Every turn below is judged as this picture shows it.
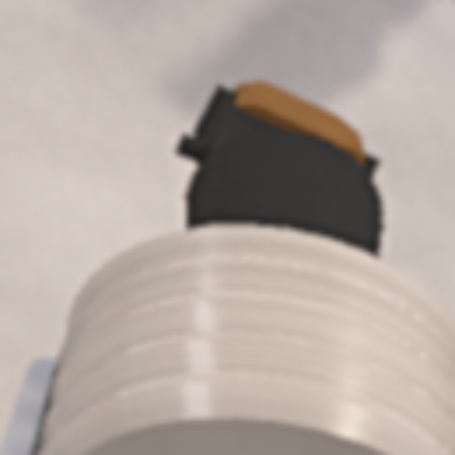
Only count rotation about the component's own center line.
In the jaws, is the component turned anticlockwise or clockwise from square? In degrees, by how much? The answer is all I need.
clockwise, 29°
